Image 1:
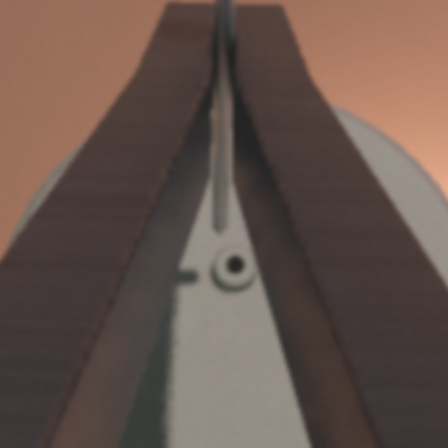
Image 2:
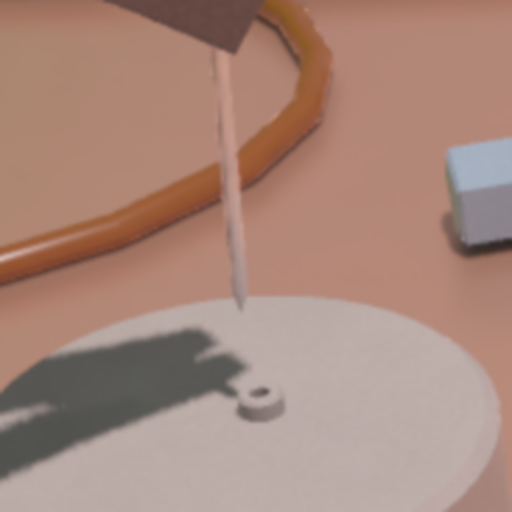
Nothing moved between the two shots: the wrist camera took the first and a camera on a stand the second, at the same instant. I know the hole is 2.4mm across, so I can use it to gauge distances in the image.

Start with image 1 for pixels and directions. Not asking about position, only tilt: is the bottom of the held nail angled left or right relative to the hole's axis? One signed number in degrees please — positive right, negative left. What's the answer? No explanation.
-2

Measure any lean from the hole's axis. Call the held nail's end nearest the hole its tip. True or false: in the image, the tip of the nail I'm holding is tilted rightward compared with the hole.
False

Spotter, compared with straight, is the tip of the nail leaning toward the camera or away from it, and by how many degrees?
Toward the camera, 4°

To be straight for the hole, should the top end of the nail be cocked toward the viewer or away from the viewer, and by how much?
Toward the viewer, 4°
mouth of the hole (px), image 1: [235, 264]
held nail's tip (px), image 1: [219, 234]
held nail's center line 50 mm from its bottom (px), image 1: [224, 16]
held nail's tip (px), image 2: [241, 311]
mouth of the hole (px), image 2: [259, 391]
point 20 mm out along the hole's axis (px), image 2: [233, 241]
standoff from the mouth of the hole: 9.9 mm
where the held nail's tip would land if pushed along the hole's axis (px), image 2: [254, 385]
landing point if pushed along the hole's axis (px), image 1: [221, 261]

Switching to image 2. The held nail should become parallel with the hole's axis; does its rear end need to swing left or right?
left

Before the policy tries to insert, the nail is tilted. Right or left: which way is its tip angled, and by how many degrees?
Left, 4 degrees
